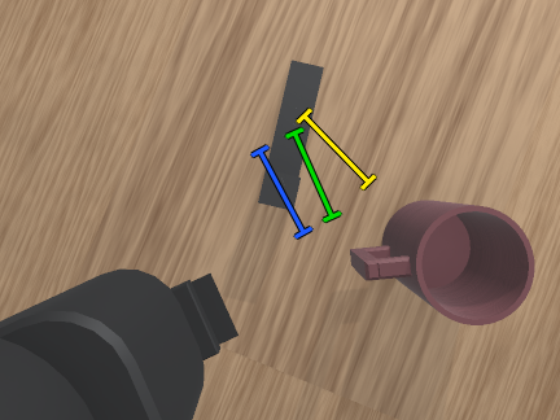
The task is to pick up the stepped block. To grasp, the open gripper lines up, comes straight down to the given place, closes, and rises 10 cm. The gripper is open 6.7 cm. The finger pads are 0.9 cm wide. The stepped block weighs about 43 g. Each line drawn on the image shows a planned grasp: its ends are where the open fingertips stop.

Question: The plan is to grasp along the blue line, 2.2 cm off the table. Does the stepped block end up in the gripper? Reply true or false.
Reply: true
